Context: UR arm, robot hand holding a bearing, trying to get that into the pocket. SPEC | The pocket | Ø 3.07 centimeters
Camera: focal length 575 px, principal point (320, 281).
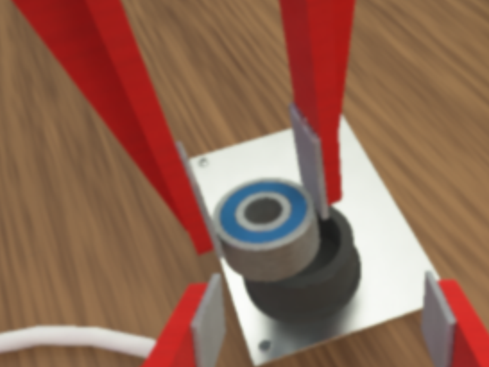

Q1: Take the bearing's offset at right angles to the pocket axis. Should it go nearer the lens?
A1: No

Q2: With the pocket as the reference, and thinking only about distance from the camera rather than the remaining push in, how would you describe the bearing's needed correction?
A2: Further from the camera

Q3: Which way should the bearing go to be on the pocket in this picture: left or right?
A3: right

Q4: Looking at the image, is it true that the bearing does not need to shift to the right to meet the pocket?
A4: No

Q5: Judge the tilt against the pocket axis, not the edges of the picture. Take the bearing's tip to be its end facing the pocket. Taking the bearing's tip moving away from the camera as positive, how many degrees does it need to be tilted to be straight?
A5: 3.7°

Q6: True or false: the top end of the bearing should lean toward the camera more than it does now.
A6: True
